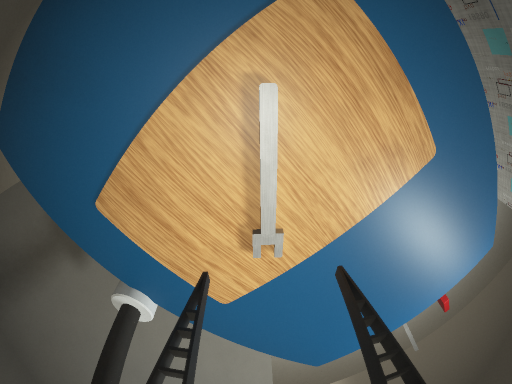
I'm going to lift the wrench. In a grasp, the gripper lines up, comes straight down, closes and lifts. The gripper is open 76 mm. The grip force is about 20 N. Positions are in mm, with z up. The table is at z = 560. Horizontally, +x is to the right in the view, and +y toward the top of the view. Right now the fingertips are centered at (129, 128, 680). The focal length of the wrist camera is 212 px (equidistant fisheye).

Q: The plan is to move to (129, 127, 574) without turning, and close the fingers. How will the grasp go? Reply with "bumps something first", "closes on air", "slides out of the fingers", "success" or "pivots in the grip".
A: closes on air

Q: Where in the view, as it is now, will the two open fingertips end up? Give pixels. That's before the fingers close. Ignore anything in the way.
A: (226, 196) and (302, 194)

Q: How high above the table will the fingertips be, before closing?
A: 14 mm

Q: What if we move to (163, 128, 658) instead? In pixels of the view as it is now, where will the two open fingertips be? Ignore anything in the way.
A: (265, 252) and (368, 243)

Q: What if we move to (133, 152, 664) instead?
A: (214, 228) and (342, 223)

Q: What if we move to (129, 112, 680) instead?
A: (212, 292) and (330, 286)

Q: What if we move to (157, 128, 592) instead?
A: (254, 204) and (333, 201)
